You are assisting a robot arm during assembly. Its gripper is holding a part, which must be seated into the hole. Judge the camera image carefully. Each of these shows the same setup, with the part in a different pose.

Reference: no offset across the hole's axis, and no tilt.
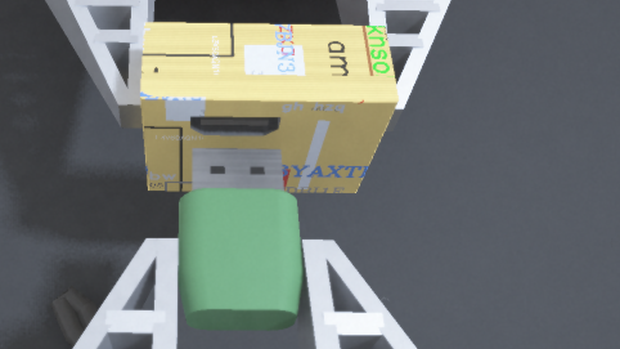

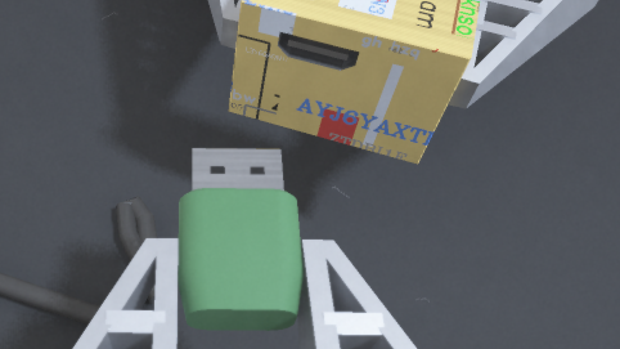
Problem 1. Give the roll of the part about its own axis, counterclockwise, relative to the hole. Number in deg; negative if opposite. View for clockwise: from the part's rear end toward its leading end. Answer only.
0
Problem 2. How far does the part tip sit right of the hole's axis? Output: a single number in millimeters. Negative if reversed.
-6.6
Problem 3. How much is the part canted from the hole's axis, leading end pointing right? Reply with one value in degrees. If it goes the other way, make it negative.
-20
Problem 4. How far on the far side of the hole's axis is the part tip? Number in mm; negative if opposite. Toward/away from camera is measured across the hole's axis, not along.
1.1
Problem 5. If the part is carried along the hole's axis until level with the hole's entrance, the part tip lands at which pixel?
[280, 45]
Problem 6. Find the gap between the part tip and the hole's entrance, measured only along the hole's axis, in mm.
28.3

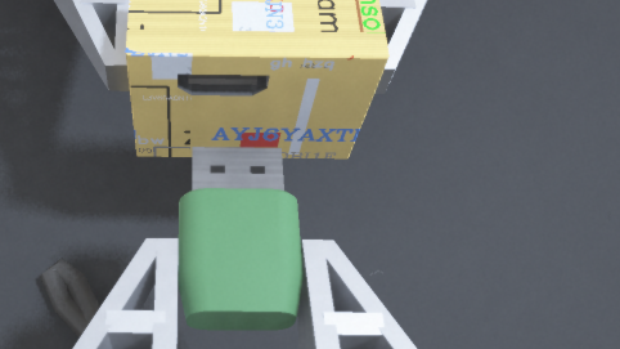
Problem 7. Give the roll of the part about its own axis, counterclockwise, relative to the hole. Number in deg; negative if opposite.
0
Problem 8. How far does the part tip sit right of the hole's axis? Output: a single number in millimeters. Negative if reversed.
1.8
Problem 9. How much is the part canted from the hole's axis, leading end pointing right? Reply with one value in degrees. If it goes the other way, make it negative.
0
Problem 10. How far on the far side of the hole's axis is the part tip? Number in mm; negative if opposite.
4.4
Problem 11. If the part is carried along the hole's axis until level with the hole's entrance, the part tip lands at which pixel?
[234, 101]
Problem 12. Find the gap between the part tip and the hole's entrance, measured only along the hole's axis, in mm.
10.5

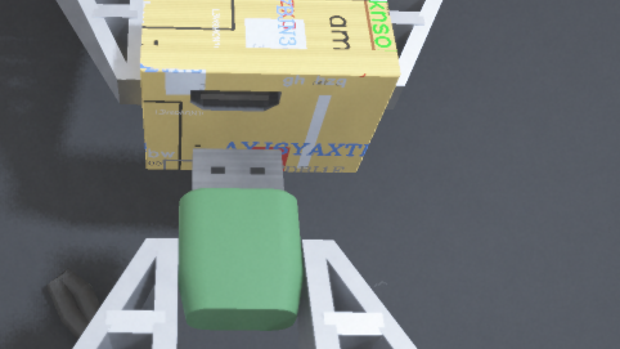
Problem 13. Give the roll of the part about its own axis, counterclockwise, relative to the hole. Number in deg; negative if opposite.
1
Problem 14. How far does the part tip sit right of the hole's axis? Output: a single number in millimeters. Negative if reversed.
-0.1
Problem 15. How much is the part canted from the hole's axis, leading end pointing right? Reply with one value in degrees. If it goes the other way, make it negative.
0
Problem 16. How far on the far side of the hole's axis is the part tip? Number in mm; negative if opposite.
3.1
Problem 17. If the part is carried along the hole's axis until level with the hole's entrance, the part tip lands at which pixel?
[234, 112]
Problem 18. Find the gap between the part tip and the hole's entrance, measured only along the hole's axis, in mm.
8.7

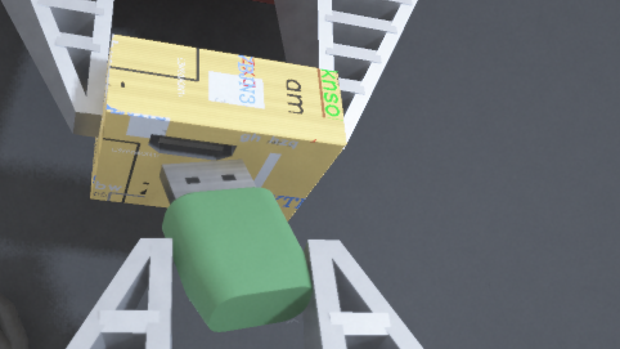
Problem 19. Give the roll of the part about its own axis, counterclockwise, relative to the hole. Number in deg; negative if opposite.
-1
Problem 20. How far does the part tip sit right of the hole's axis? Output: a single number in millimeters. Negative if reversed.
1.4
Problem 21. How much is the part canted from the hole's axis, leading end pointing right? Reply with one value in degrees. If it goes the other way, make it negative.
-18
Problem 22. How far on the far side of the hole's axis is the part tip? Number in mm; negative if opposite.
-1.1
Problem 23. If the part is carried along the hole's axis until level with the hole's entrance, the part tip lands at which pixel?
[199, 144]
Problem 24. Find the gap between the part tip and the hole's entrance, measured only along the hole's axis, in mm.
5.2

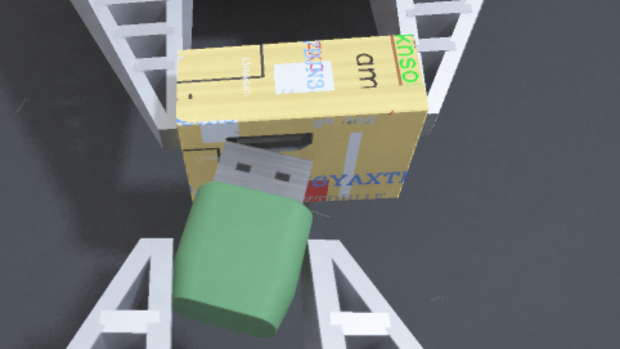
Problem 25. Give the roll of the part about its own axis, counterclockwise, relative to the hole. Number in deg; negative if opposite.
-4
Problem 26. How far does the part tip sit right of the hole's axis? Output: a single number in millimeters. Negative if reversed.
-0.3
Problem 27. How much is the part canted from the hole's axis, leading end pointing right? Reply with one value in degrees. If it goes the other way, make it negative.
16
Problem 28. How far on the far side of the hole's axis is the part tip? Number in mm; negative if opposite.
-5.4
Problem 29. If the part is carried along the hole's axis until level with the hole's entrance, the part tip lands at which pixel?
[266, 125]
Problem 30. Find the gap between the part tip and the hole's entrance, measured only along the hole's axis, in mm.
6.3

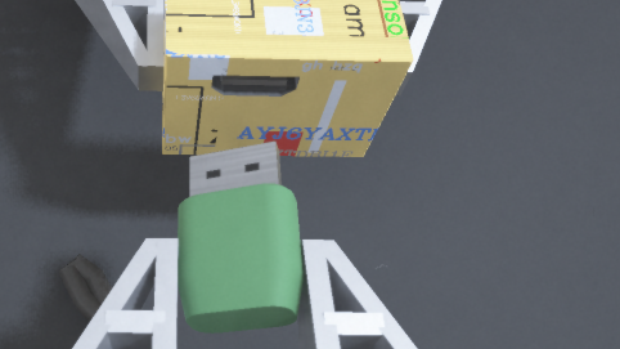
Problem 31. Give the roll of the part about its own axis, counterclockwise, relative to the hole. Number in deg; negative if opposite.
22
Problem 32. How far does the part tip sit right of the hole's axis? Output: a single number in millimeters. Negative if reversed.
-4.0
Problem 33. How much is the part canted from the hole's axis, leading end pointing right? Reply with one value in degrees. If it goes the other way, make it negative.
2
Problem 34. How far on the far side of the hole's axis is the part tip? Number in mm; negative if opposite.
0.3
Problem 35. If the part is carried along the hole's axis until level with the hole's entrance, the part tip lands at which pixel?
[231, 89]
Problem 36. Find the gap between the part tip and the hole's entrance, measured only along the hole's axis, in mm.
13.6
